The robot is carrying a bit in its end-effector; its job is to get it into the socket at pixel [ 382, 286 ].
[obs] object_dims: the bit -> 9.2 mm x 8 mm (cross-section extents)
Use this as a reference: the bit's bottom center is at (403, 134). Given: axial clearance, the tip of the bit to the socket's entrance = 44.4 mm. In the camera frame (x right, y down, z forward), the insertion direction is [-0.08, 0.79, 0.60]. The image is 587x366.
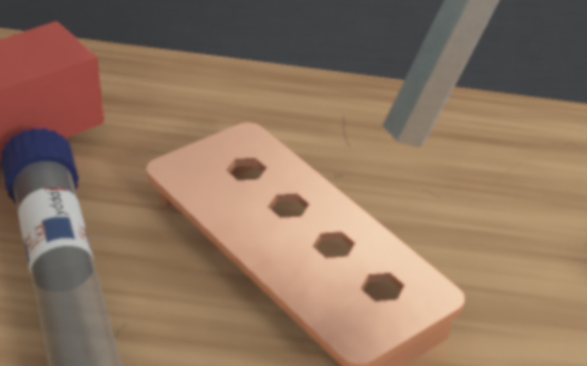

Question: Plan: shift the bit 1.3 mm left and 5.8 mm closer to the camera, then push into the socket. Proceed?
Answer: Not yet. That move goes the wrong way. Swing the bit's rear end 19° left and 9° closer to the camera, pivoting on its bottom. Shift the bit 1.3 mm left and 5.8 mm farther from the camera. Then guide it straight in.
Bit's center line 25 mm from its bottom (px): (462, 18)
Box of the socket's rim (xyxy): [361, 272, 404, 301]
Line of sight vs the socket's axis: 46°
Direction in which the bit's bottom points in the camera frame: [-0.41, 0.80, 0.44]
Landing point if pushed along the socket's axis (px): (387, 307)
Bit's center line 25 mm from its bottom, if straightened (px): (414, 16)
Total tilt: 21°
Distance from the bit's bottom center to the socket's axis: 6.0 mm
